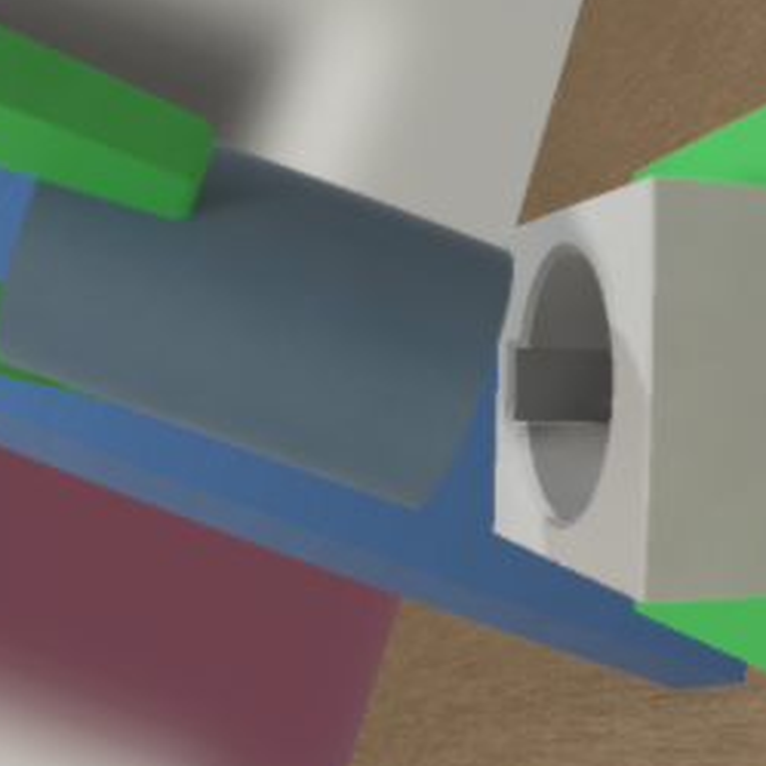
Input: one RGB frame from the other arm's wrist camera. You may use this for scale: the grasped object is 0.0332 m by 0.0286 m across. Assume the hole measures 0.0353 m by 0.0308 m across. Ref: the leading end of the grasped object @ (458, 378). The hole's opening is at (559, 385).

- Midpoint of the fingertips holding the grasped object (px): (162, 284)
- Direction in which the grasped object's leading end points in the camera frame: [0.93, 0.34, 0.12]
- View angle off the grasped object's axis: 80°
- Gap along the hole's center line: 14.2 mm
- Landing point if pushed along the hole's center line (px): (586, 381)
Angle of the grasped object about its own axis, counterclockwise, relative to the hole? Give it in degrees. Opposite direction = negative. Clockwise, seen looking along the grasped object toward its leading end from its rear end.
28
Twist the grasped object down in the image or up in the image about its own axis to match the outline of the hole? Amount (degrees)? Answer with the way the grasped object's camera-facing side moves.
28° down
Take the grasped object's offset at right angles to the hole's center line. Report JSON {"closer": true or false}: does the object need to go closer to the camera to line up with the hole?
{"closer": false}
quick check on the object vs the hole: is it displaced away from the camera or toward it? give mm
toward the camera, 8.8 mm
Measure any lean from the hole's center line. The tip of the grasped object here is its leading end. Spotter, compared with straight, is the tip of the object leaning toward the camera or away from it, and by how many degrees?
Toward the camera, 4°
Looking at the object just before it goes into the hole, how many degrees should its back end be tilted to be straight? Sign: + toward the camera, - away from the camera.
+4°
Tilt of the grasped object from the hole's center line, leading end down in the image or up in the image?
Down
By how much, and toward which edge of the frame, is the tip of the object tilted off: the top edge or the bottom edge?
19° toward the bottom edge
